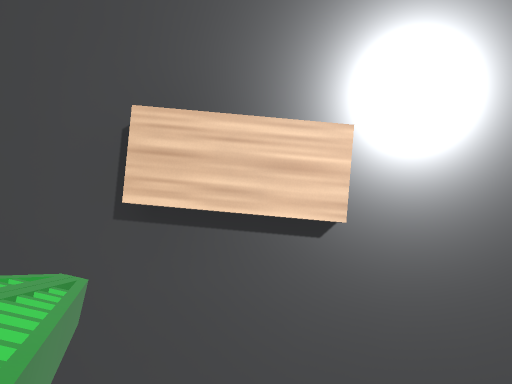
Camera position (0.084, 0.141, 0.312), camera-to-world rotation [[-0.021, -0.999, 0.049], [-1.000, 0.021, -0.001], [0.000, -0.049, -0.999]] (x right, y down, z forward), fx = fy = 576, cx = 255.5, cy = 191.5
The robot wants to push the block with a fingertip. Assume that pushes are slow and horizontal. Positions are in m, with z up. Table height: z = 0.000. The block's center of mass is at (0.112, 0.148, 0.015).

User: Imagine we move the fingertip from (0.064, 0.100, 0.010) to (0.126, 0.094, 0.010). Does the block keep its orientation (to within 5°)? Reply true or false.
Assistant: false
